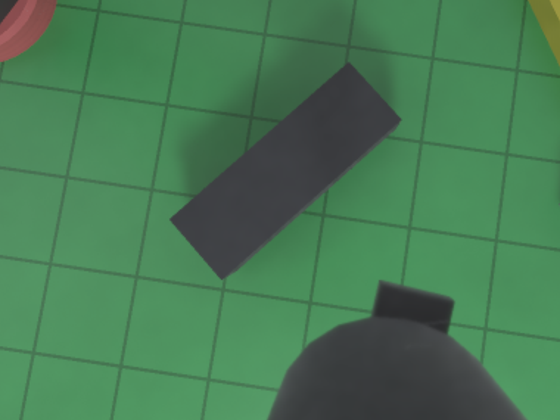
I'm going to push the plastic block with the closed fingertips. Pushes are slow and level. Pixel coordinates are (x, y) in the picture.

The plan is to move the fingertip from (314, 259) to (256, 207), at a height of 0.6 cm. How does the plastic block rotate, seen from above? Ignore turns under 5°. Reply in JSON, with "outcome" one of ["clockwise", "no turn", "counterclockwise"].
{"outcome": "clockwise"}
